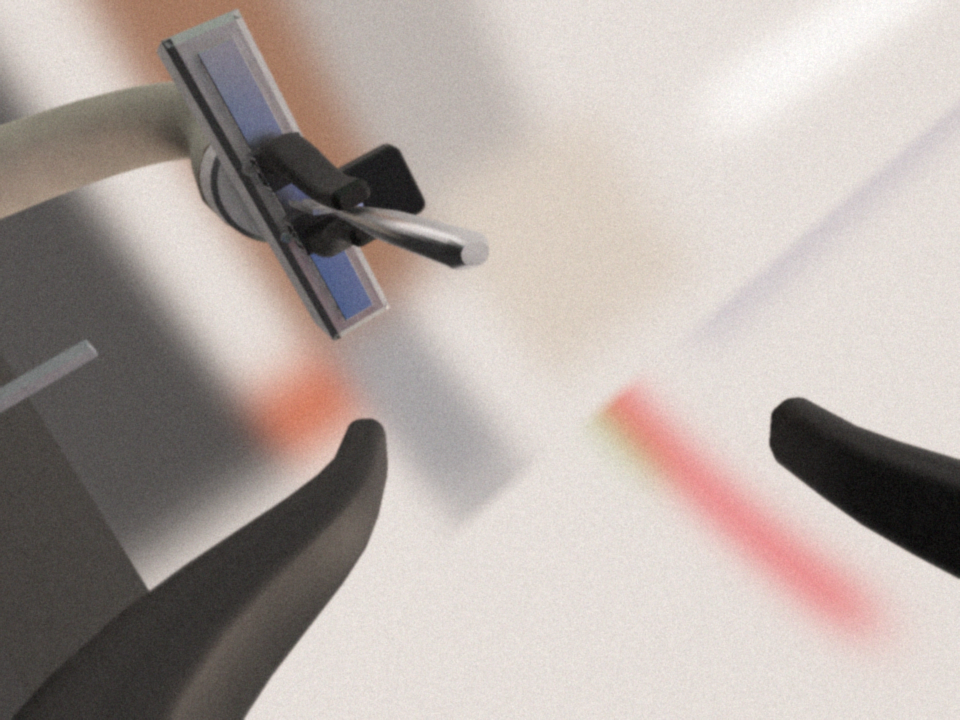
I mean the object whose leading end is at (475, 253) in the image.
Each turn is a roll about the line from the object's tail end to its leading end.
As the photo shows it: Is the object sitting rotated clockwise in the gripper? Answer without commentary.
Yes
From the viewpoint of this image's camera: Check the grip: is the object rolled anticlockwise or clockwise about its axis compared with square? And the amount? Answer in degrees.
20° clockwise
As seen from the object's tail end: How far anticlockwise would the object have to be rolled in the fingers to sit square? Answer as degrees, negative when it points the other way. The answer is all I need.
-20
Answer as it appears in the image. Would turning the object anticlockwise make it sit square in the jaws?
Yes
